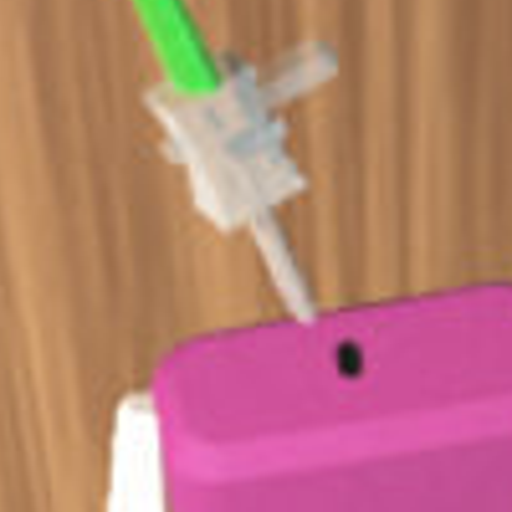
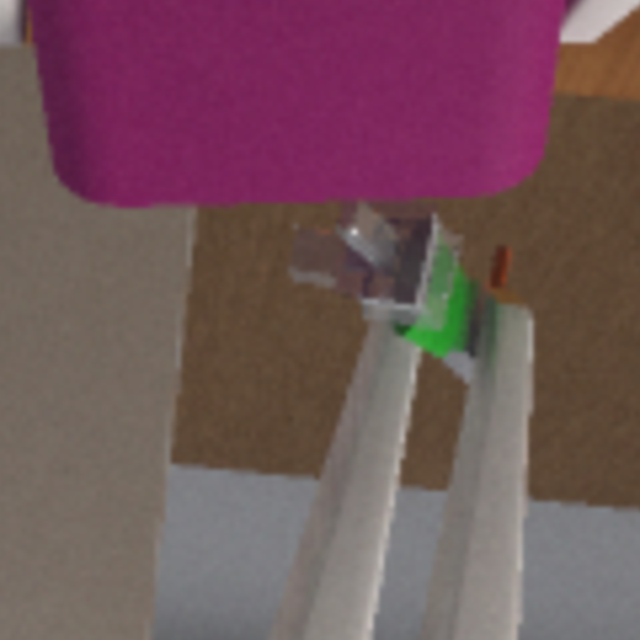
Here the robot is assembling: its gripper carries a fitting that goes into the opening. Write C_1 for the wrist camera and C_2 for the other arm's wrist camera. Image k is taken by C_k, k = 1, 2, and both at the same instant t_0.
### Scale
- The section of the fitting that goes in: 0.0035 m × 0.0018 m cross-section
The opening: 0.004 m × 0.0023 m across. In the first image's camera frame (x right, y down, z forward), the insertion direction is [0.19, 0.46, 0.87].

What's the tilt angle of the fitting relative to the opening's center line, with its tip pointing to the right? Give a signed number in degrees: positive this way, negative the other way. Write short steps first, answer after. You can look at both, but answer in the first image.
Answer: Tip at [307, 316]
20 mm back along its center line: [207, 103]
If it were straight, that would be at [296, 151]
The difference has a component of 89.6 px to the left
At about 13.41 px/mm, that's 89.6 / 13.41 = 6.7 mm
Its tail end leans asin(6.7 / 20) = 20° that way, so its tip points to the right
Answer: 20
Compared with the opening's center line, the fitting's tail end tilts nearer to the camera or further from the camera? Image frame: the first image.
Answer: Further
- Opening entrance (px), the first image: [349, 359]
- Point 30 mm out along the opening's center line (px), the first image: [340, 115]
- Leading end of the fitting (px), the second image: [349, 213]
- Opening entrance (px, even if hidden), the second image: [305, 137]
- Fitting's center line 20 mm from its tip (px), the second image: [408, 271]
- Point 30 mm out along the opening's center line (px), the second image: [306, 397]
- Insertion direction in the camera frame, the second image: [-0.07, -0.49, -0.87]
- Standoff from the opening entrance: 7.5 mm
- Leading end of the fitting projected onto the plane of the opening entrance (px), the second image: [350, 139]
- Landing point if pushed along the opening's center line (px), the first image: [311, 369]
